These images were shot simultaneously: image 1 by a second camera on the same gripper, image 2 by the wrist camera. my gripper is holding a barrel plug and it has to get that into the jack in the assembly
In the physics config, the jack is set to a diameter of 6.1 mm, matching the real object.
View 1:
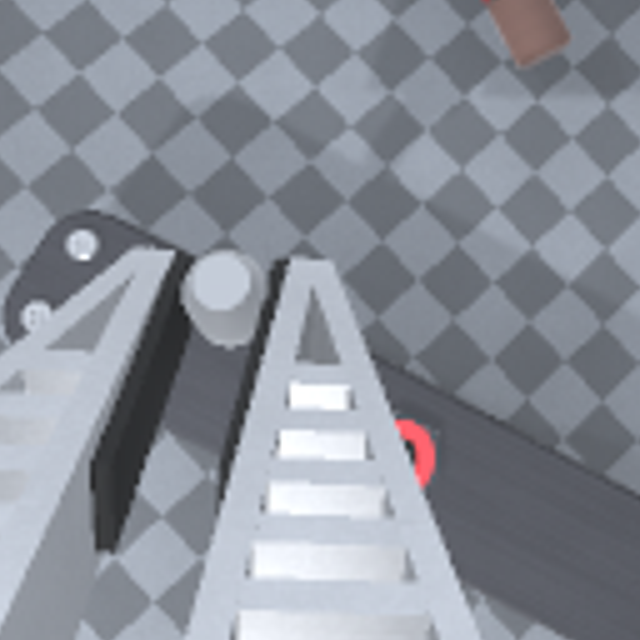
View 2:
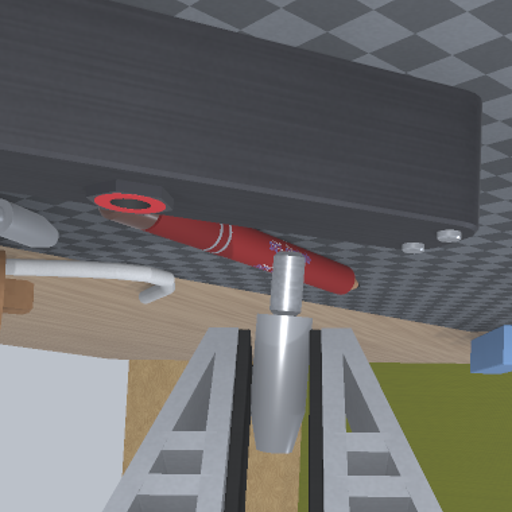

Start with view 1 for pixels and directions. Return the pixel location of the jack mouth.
(396, 458)
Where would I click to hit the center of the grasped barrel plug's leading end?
(236, 319)
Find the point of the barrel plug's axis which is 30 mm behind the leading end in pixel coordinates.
(223, 288)
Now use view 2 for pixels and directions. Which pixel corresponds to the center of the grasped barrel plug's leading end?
(290, 252)
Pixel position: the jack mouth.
(130, 203)
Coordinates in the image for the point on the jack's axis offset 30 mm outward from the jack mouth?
(118, 402)
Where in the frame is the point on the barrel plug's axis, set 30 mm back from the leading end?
(276, 424)
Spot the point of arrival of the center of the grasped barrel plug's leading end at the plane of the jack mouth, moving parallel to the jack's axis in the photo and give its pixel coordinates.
(290, 237)
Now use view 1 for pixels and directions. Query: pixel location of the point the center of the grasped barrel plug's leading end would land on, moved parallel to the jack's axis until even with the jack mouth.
(238, 319)
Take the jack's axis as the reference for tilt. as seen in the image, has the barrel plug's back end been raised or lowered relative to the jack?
it's been raised.
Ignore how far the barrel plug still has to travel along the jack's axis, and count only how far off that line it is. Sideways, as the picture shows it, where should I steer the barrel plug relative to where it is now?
Further right
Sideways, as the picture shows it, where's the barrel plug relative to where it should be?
Too far left
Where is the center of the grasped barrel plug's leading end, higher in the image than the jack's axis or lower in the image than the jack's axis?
higher
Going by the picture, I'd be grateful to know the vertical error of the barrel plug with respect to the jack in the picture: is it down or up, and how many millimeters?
Up, 19.4 mm
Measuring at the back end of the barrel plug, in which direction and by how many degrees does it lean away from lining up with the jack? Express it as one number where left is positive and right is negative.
-3°
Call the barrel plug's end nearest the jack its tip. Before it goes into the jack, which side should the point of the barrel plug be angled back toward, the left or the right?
It should be angled back toward the right.
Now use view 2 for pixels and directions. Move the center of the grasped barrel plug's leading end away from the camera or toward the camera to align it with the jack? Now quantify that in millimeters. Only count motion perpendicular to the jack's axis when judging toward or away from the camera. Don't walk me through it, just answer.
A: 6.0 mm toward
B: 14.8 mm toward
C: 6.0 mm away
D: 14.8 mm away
B
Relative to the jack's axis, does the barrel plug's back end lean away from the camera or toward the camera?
away
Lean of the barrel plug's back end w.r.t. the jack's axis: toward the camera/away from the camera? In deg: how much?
away, 7 deg
